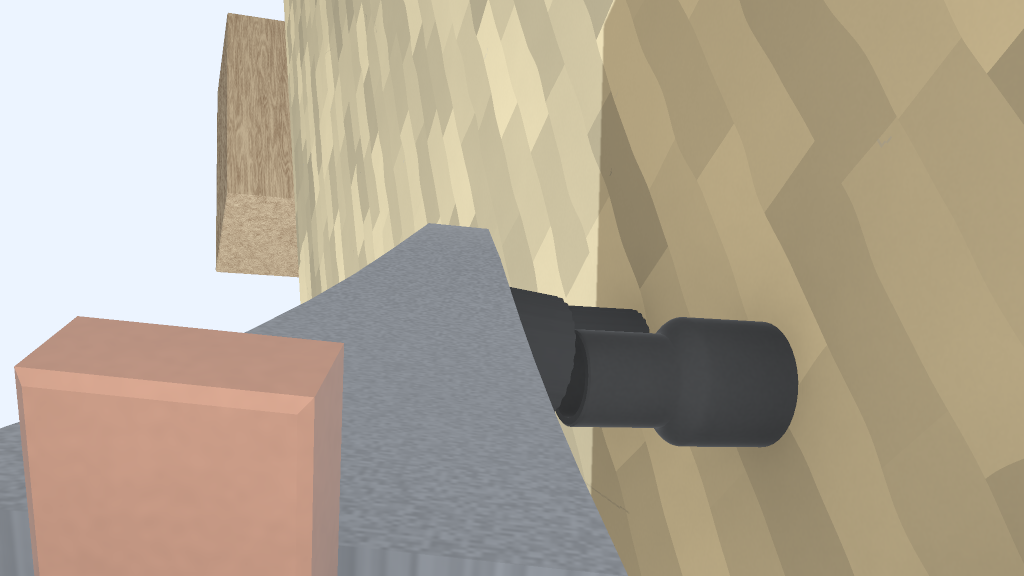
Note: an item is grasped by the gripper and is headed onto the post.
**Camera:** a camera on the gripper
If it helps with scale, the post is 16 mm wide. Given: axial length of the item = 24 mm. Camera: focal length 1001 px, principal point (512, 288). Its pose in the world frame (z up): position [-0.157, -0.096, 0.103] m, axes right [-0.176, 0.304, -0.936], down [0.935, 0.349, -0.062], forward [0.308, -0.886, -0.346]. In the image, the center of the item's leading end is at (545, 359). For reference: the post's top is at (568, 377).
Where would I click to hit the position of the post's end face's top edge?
(570, 329)

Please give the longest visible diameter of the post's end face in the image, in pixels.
97

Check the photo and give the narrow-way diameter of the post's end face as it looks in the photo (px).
39

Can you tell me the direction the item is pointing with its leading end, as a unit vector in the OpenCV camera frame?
[0.91, 0.18, 0.38]

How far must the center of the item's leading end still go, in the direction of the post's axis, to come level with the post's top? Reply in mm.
3 mm

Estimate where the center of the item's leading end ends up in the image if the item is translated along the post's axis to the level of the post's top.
(563, 360)

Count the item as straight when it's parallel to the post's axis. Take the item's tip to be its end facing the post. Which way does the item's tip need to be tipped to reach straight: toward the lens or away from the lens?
Toward the lens, by 3°.

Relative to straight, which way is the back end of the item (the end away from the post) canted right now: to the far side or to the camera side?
Camera side

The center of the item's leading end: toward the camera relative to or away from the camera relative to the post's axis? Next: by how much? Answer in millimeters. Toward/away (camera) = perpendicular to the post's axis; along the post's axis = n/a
2 mm away

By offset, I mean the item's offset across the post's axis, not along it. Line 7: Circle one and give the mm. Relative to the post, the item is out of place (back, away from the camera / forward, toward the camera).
Back, away from the camera, 2 mm

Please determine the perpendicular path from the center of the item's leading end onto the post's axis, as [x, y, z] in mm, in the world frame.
[1.7, 3.2, 0.0]

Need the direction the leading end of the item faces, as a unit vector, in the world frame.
[0.13, 0.00, -0.99]

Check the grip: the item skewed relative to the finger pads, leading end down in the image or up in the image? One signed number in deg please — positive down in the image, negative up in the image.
+13
